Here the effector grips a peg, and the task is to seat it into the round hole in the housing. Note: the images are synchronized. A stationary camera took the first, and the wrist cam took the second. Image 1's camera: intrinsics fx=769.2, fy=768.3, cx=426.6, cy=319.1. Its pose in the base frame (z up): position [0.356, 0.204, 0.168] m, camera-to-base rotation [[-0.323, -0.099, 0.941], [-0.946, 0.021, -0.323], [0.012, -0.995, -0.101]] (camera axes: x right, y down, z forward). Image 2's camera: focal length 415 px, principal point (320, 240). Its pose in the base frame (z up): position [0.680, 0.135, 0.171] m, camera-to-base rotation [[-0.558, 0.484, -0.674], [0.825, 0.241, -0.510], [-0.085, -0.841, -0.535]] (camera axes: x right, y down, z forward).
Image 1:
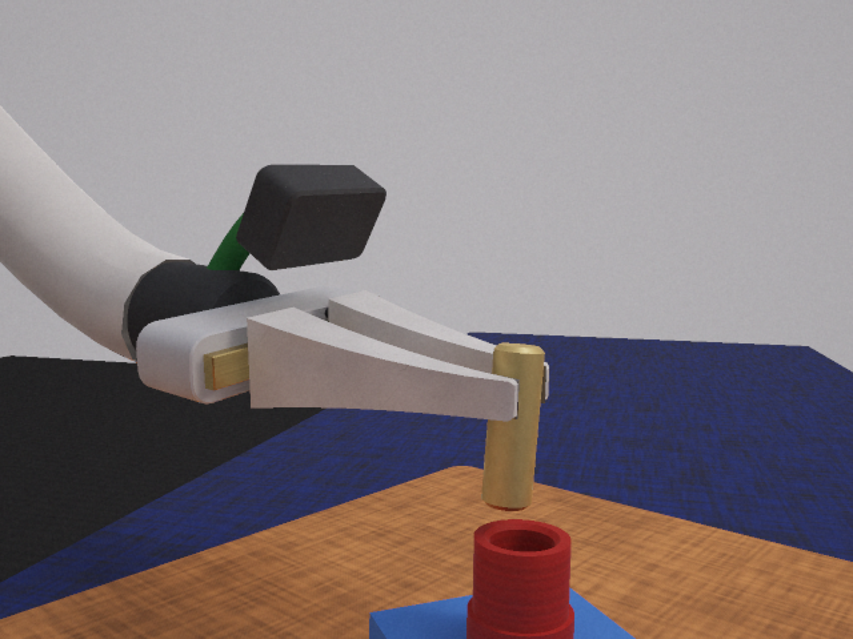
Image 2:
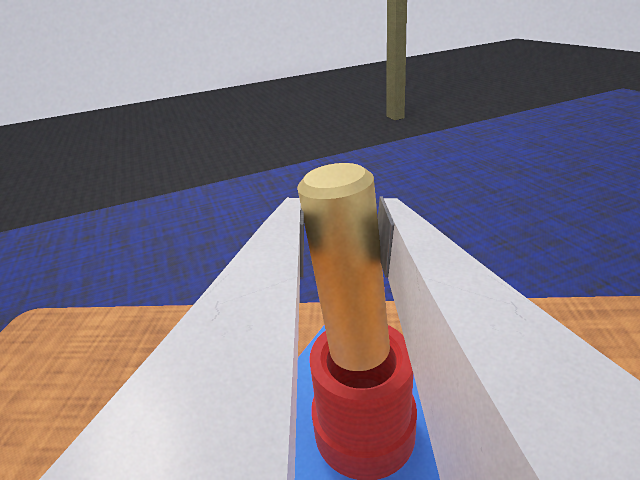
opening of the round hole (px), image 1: (522, 536)
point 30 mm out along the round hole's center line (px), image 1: (524, 454)
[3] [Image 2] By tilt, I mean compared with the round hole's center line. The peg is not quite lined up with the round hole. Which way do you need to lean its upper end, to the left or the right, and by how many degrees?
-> To the right, 4°
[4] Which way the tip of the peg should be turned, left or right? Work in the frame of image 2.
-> It should be turned to the left.
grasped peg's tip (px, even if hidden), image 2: (360, 351)
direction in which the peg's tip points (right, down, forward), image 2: [0.15, 0.85, 0.50]
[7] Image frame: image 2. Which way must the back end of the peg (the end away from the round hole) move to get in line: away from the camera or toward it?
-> Toward it
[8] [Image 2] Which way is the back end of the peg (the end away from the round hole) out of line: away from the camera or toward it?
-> Away from the camera
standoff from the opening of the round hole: 10.0 mm
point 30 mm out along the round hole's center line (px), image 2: (357, 285)
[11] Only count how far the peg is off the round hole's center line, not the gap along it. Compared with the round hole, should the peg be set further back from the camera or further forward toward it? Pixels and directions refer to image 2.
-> Further back
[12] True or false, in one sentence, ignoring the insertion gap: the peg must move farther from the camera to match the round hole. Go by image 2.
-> True, it must move farther from the camera.
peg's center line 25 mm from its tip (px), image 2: (350, 287)
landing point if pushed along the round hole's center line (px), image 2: (361, 373)
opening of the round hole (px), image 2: (361, 355)
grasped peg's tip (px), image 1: (505, 504)
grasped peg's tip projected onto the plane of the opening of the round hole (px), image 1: (505, 531)
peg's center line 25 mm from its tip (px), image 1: (511, 437)
